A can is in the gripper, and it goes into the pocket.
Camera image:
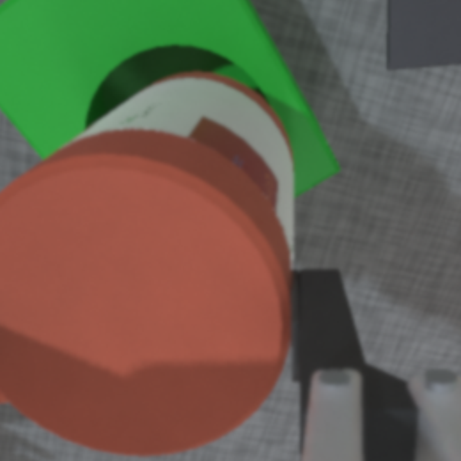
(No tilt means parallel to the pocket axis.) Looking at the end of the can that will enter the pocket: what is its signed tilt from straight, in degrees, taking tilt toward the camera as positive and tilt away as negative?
-7°
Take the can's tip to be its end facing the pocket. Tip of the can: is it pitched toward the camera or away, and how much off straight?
Away, 7°
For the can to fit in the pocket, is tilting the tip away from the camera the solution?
No
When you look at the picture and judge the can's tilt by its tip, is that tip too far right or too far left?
The tip is too far right.
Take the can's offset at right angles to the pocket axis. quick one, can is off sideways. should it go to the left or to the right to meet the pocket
to the left
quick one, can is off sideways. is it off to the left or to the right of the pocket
to the right
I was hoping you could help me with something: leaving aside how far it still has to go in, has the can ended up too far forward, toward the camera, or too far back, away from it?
back
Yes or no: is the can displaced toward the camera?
No
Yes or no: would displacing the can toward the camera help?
Yes
